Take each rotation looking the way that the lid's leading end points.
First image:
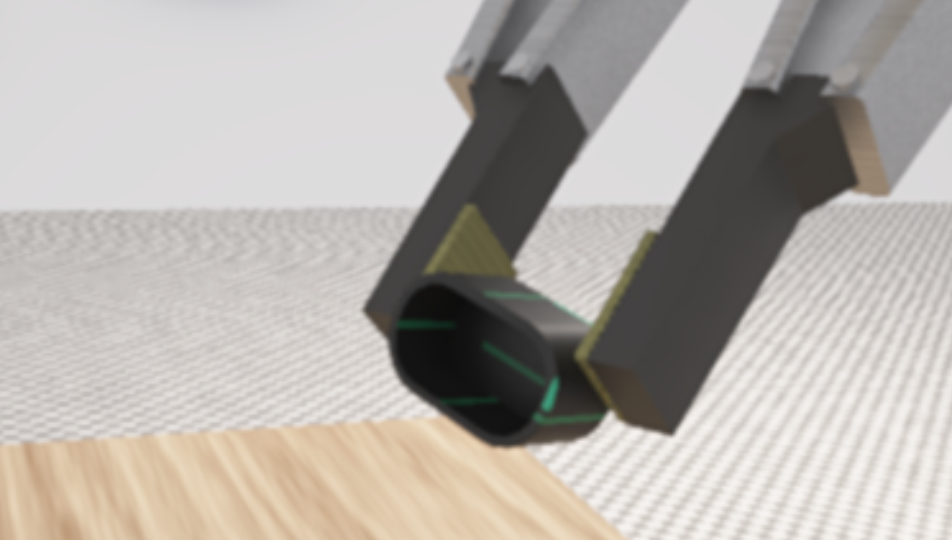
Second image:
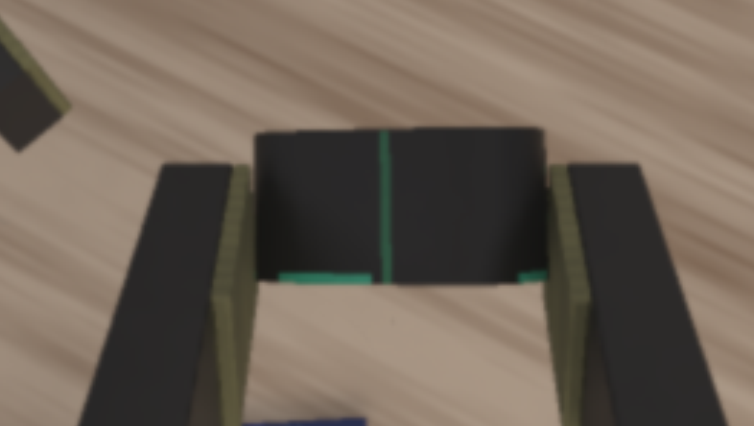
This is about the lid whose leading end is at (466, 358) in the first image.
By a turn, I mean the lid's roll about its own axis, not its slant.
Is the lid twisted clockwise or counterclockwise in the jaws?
counterclockwise
